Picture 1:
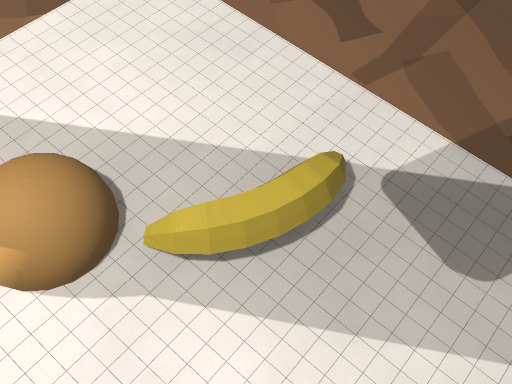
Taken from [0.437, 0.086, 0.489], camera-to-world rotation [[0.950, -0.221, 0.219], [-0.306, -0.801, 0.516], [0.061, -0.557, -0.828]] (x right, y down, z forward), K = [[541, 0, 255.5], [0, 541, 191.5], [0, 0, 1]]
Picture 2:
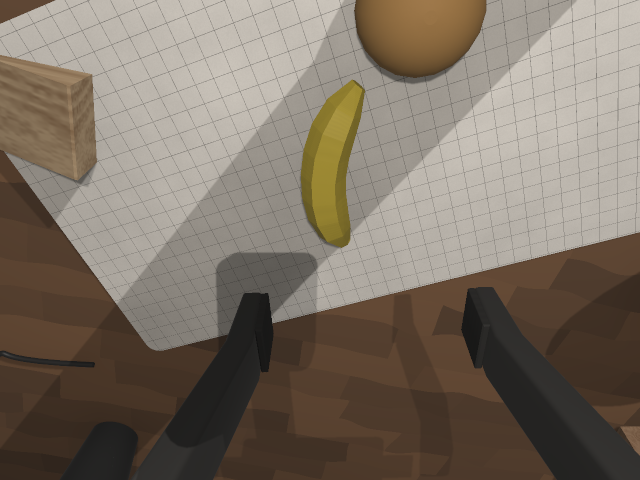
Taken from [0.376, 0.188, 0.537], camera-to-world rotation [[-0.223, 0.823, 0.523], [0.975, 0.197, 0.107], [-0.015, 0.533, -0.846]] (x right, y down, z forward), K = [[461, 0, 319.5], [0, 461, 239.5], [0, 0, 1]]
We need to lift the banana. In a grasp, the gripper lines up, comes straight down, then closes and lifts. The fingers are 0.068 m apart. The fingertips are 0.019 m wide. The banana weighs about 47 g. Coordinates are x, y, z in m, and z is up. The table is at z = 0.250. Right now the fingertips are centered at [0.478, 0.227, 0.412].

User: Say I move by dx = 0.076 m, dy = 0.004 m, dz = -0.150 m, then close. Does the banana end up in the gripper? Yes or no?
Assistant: No

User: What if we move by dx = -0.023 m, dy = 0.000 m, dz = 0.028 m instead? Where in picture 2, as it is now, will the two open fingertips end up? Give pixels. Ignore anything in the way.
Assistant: [274, 319] and [521, 313]

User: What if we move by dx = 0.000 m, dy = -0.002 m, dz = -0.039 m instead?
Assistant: [276, 252] and [437, 247]
